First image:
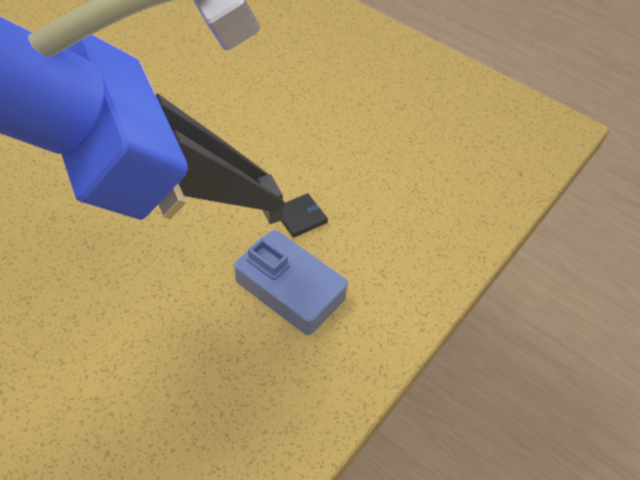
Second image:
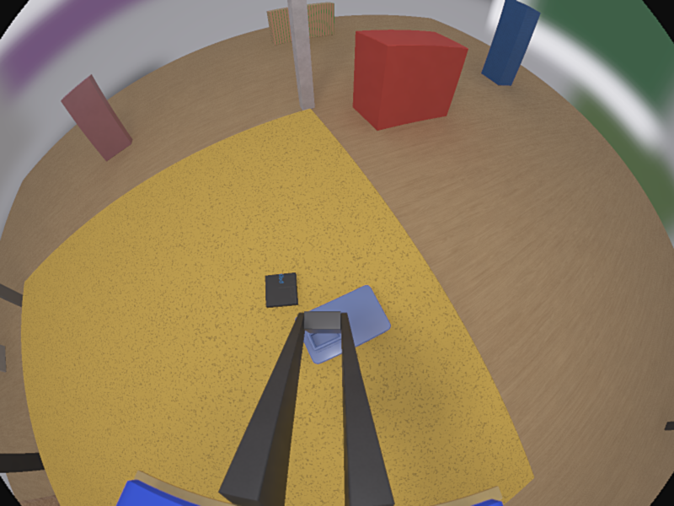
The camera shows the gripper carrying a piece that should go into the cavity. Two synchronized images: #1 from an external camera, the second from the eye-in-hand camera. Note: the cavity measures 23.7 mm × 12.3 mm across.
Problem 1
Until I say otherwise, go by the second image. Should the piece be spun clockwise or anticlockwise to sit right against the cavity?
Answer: anticlockwise
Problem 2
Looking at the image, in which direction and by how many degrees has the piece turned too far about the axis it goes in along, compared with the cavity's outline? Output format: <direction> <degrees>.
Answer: clockwise 26
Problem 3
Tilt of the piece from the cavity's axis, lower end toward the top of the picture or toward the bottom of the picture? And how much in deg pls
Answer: 2° up
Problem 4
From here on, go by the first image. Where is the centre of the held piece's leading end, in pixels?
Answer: (270,212)
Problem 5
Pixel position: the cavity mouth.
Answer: (268,252)
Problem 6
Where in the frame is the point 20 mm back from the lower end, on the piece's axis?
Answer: (270,195)
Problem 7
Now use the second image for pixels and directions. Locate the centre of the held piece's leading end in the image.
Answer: (325,326)
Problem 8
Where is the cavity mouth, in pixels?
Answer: (324,335)
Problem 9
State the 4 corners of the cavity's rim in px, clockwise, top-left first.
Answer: (310,334), (333,324), (338,335), (315,346)
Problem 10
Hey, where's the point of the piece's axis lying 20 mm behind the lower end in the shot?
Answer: (323,322)
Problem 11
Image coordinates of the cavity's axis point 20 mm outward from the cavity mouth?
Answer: (323,333)
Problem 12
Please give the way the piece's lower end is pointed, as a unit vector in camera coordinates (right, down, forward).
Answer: [0.02, 0.38, 0.92]
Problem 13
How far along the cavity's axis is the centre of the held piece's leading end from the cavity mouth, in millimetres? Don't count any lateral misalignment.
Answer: 56 mm
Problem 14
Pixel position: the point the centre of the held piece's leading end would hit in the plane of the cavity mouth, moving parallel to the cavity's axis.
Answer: (328,334)
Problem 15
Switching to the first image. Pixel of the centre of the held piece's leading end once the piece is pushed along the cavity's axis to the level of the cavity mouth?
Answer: (270,255)
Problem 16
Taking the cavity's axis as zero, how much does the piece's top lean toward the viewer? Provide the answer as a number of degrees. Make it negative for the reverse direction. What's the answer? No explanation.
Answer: 0
